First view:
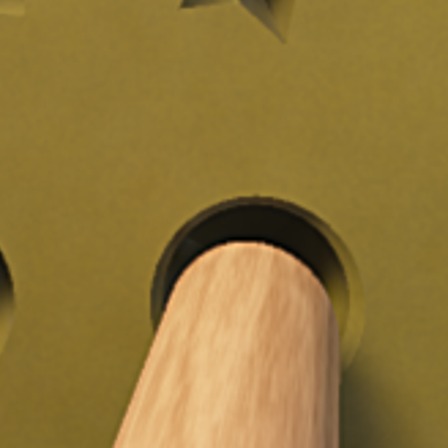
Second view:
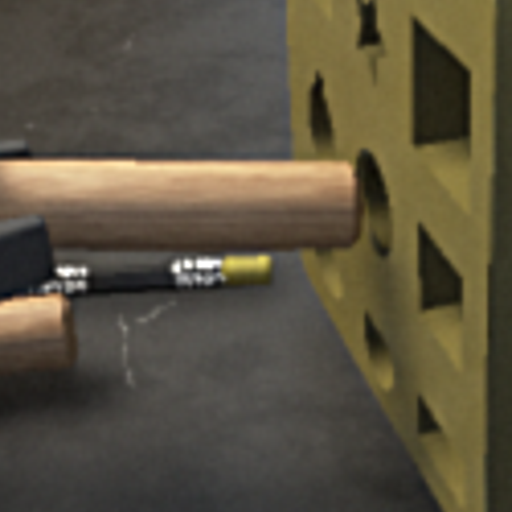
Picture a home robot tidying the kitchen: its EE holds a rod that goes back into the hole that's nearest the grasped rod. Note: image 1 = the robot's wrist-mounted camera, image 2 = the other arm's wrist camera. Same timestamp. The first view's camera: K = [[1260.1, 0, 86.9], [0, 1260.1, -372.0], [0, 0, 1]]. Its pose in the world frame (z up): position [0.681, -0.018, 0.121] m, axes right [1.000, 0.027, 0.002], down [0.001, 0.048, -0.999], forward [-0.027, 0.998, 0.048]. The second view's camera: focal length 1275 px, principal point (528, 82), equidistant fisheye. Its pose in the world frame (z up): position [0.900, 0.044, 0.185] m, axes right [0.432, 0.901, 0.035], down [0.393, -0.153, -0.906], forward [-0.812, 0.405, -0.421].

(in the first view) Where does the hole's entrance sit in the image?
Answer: (257, 305)
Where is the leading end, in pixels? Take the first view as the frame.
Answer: (253, 326)
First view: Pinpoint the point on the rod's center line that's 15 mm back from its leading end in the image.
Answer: (241, 391)
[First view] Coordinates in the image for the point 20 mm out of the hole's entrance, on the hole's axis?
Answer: (282, 419)
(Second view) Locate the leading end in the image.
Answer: (357, 206)
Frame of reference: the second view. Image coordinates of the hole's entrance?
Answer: (373, 202)
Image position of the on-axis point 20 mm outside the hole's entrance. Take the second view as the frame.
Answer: (275, 221)
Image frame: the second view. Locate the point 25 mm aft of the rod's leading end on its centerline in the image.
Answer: (231, 207)
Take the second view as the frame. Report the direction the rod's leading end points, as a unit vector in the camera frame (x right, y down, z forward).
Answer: [0.95, 0.02, 0.30]
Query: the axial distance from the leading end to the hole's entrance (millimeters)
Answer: 3
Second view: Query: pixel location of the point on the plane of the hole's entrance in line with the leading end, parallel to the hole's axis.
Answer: (372, 204)
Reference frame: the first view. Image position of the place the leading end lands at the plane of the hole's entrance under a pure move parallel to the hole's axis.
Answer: (250, 312)
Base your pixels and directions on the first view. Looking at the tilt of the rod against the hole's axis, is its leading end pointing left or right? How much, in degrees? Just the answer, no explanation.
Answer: 9 deg right
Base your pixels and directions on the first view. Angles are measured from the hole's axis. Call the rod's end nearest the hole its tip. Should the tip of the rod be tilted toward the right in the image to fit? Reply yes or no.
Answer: no
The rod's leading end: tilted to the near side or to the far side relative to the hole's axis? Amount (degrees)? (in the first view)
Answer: 8 deg to the far side
